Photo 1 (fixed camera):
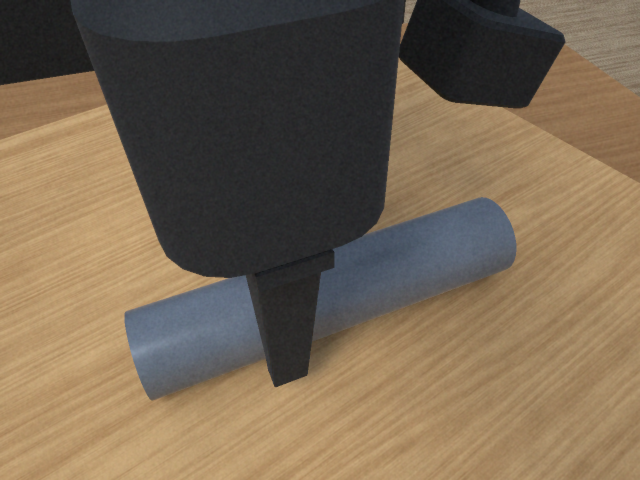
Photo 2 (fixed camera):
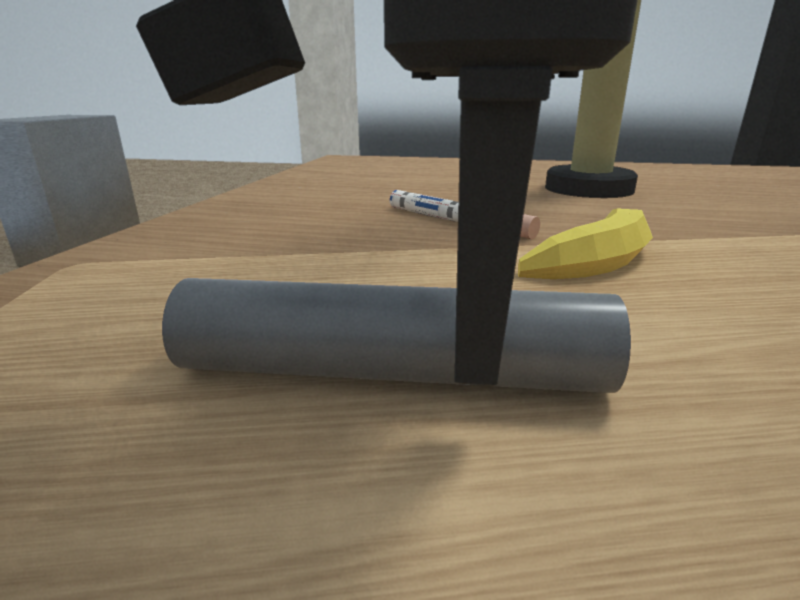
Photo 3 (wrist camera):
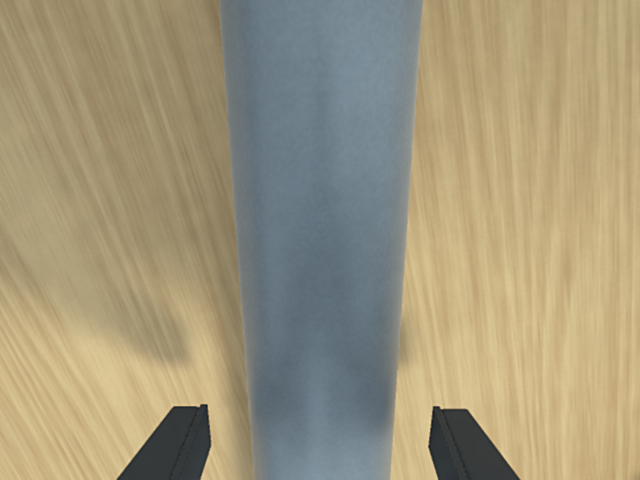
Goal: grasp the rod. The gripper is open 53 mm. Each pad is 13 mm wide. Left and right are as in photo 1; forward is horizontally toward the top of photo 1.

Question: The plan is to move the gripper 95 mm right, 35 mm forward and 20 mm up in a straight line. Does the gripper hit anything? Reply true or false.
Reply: false
